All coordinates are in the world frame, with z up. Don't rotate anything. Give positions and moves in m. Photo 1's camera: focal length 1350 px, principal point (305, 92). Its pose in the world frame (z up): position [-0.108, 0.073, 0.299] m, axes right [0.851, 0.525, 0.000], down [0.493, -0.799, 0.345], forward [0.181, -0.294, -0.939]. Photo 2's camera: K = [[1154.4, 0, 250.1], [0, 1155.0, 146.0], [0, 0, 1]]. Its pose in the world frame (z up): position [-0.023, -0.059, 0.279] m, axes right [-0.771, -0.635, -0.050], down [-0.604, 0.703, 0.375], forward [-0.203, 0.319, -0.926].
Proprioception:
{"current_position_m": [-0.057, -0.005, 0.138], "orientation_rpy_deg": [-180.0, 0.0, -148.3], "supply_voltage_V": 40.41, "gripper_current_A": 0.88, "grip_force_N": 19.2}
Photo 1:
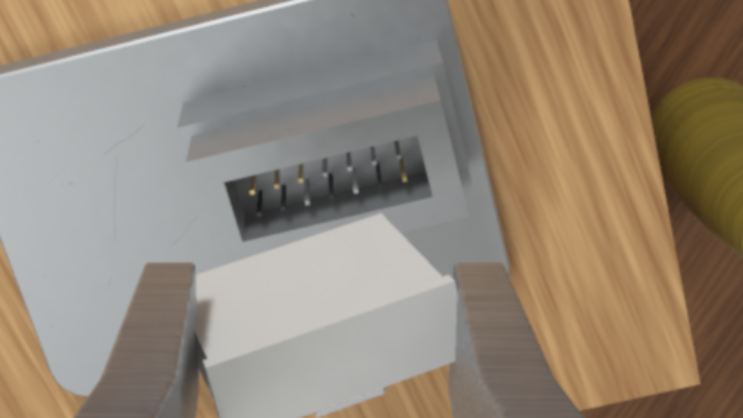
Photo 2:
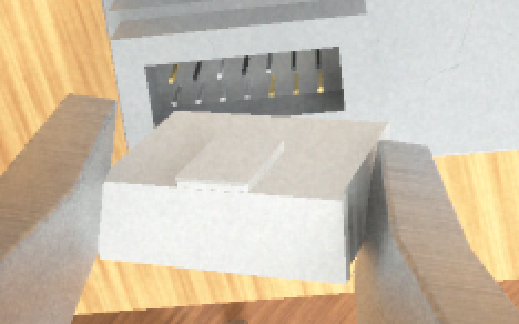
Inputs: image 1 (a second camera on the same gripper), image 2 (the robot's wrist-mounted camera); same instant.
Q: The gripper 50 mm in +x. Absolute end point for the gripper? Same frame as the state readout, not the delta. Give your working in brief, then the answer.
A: Now at [-0.057, -0.005, 0.138]
Move by [0.050, 0.000, 0.000]
x: -0.057 + 0.050 = -0.007
y: -0.005 + 0.000 = -0.005
z: 0.138 + 0.000 = 0.138
So: [-0.007, -0.005, 0.138]
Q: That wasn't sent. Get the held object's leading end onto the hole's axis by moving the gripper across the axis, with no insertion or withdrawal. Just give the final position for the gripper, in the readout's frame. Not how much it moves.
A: [-0.052, 0.000, 0.138]
